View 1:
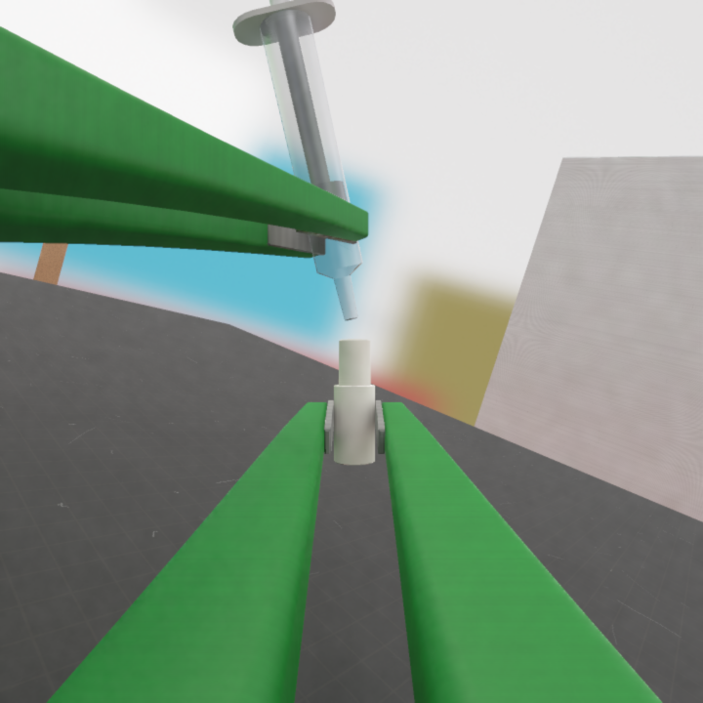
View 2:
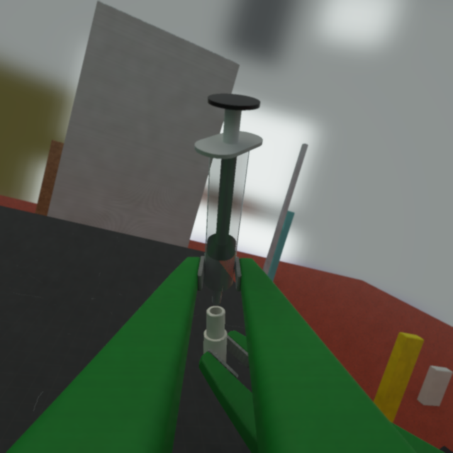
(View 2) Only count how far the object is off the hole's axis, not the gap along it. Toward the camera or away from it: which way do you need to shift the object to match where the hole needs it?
Away
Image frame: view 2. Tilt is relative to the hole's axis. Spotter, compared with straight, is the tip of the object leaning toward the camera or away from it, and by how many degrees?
Away from the camera, 18°
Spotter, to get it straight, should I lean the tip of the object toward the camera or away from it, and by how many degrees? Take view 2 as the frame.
Toward the camera, 18°
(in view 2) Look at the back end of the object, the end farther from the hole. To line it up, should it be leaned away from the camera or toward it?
Away
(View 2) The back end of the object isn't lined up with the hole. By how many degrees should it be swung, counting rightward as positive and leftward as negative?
-3°
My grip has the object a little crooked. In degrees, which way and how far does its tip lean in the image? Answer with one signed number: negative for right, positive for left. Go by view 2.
3°
